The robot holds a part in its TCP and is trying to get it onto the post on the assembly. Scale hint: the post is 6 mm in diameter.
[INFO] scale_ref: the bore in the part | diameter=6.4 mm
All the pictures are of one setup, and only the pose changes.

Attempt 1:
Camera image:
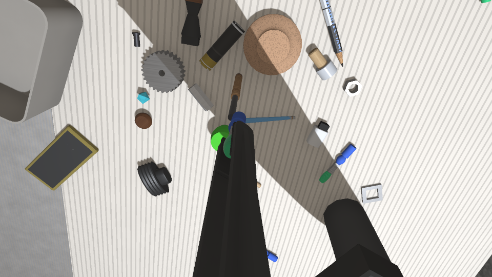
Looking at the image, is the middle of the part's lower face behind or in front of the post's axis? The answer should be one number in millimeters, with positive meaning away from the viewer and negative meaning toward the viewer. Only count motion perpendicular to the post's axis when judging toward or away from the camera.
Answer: -1.8

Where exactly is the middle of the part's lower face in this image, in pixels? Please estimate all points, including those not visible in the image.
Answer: (239, 118)

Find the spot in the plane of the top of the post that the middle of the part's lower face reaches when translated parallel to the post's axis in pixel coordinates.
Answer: (239, 117)

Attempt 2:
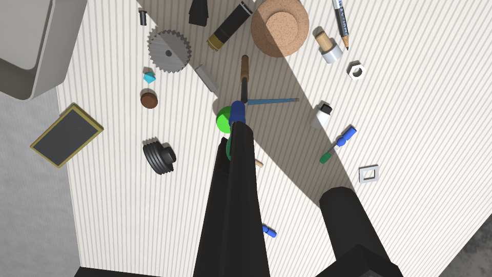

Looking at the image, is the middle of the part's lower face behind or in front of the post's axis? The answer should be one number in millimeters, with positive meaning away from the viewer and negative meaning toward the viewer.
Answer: -0.5

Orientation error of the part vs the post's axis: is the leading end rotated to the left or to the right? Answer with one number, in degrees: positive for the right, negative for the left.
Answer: 0

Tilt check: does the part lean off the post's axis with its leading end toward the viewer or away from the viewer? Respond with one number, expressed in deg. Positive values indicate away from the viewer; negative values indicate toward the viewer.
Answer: 0

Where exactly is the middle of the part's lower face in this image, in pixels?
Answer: (238, 107)

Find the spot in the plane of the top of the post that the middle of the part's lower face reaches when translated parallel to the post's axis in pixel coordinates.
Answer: (238, 100)

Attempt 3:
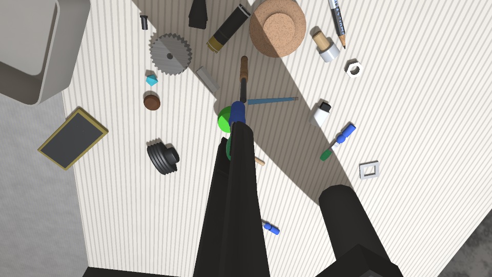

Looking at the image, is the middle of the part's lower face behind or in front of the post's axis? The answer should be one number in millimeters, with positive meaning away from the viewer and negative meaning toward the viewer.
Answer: -3.2

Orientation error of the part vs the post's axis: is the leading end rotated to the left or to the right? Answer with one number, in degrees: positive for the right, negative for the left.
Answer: 0

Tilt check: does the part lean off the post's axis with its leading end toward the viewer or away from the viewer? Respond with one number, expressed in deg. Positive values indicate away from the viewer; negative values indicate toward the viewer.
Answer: 0

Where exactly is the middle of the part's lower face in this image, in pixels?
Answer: (238, 107)

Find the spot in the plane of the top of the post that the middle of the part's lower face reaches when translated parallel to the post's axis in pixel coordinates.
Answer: (238, 97)
